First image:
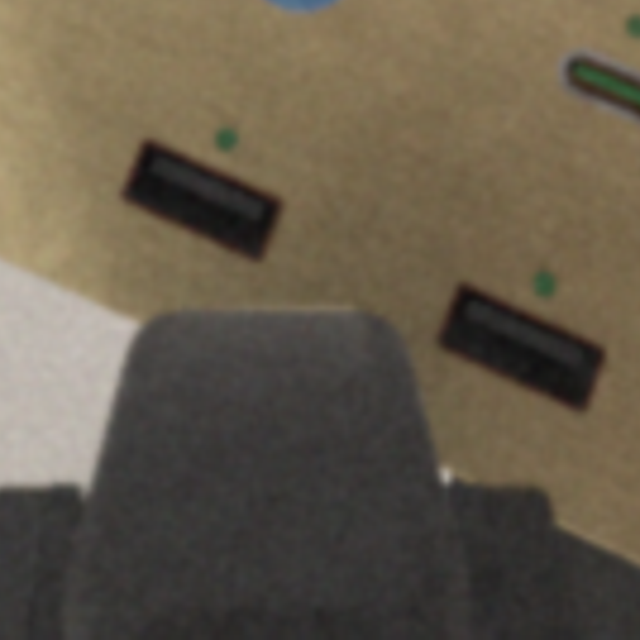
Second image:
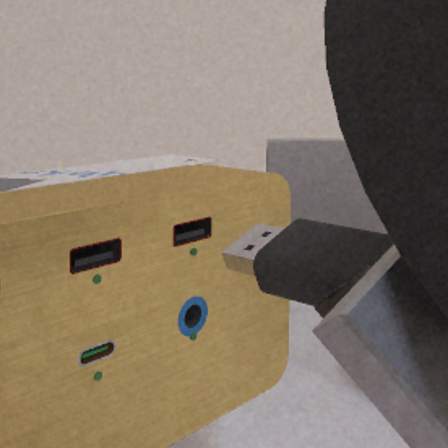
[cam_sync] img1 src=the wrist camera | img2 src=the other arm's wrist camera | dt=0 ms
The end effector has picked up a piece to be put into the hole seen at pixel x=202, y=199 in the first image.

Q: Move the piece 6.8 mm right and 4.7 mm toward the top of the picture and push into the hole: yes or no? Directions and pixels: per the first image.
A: No. That move goes the wrong way. Tilt the piece's back end 3° left, pivoting on its tip. Turn it 23° clockwise, as seen from its back end. Move the piece 6.8 mm left and 4.7 mm toward the top of the picture. Then slide it straight in.
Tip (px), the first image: [267, 339]
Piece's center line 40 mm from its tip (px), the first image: [267, 603]
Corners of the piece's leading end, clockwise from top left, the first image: [179, 304], [355, 304], [355, 375], [179, 375]
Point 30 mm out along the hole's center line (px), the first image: [157, 286]
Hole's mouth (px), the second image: [193, 231]
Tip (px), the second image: [242, 245]
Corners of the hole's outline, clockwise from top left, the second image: [174, 226], [210, 217], [210, 236], [174, 245]
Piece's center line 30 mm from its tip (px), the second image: [349, 269]
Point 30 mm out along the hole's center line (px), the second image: [287, 249]
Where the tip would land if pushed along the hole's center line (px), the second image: [167, 230]
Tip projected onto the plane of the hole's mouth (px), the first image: [284, 261]

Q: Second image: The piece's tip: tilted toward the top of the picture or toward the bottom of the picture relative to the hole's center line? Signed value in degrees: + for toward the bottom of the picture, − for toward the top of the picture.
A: -1

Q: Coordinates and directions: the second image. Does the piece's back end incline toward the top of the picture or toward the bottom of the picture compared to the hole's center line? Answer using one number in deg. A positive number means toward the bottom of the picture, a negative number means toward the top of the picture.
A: 1

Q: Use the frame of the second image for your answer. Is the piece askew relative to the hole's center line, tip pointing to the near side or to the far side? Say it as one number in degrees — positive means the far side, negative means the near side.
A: 4

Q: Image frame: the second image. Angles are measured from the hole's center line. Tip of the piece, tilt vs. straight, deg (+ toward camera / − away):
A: -4°
